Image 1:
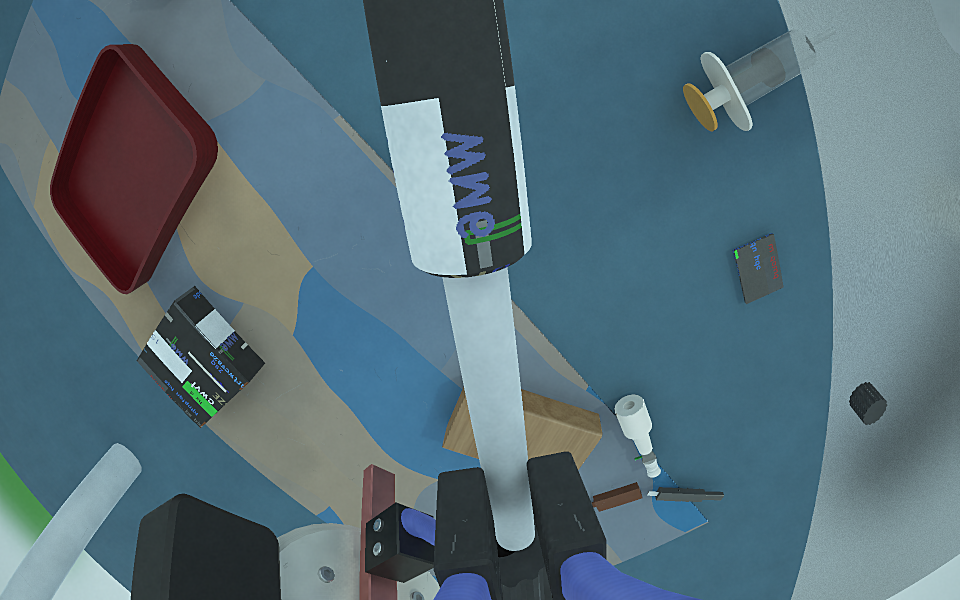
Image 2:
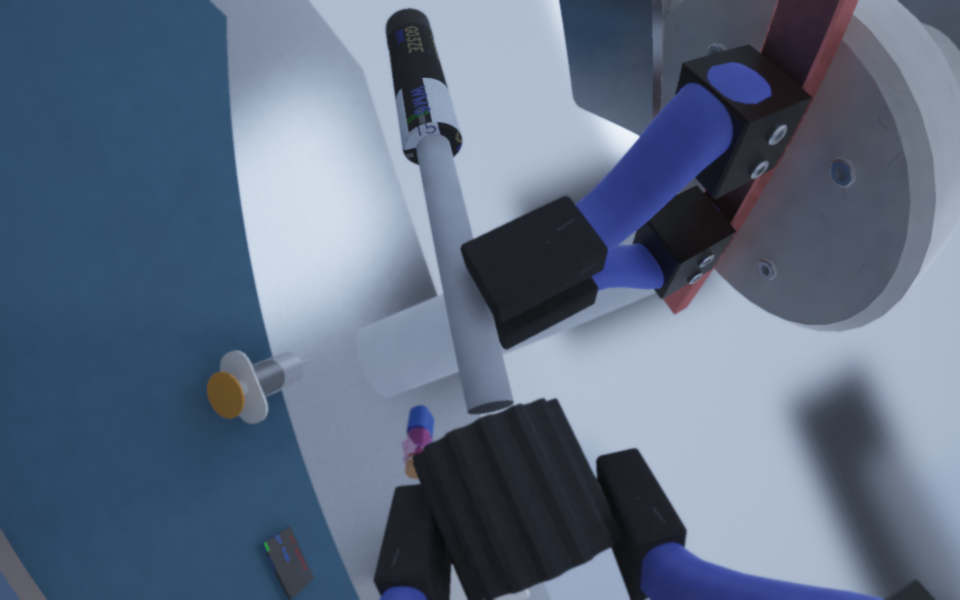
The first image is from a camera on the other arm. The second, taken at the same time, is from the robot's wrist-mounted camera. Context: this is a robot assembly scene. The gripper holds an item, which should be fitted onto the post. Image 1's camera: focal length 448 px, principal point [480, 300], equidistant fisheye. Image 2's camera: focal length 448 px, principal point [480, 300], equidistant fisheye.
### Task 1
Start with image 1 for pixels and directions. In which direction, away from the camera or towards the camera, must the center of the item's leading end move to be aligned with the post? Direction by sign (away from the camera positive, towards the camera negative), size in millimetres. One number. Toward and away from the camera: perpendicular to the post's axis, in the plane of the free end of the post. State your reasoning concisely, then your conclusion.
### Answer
Image 1: leading end at [500, 542], post at [515, 534]
Image 2: leading end at [486, 434], post at [490, 407]
Let g be the gap along the axis, d the offset away from image 1's camera, and s the offset to the right in image 1
s ≈ -2.9 mm
In image 1 it looks 1.2 mm out along the axis: 0.52 g - 0.86 d - 0.03 s = 1.2
In image 2 it looks 3.5 mm out along the axis: 0.98 g + 0.01 d + 0.21 s = 3.5
Solving: g = 4.2 mm, d = 1.2 mm
So: -1.2
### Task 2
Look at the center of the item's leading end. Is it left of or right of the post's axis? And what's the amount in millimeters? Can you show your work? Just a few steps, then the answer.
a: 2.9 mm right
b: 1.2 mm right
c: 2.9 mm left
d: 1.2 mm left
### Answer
Leading end at [500, 542], post at [515, 534]
Gap along the axis ≈ 4.2 mm
Pushed straight on, it lands at [498, 531]
Its miss has a component of 16.1 px left
Scale that way ≈ 5.57 px/mm
Offset = 16.1 / 5.57 = 2.9 mm
So: c
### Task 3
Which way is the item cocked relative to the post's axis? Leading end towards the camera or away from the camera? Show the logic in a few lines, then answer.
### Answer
Leading end at [500, 542]
20 mm back along its center line: [509, 598]
If it were straight, that would be at [509, 584]
The difference has a component of 14.0 px towards the camera
At about 3.9 px/mm, that's 14.0 / 3.9 = 3.6 mm
Its back end leans asin(3.6 / 20) = 10° that way, so its leading end points away from the camera
So: Away
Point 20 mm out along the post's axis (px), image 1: [522, 579]
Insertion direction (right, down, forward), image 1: [-0.13, -0.87, -0.48]
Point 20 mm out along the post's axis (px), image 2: [521, 541]
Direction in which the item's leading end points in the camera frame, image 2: [-0.38, -0.81, 0.46]
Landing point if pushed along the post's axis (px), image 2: [480, 405]
